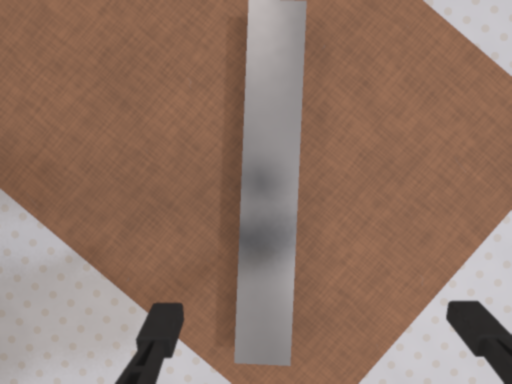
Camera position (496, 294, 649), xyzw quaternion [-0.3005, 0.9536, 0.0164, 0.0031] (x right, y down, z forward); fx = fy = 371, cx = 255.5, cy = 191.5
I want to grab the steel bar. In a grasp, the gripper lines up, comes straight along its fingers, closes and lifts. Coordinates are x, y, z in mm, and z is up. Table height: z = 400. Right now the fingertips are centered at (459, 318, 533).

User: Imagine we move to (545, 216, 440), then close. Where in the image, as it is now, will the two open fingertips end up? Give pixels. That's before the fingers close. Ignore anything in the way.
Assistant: (198, 16) and (346, 13)

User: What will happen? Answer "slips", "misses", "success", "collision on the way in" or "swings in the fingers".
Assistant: misses

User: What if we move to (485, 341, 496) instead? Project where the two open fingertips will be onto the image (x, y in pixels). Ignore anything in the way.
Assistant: (122, 289) and (319, 288)
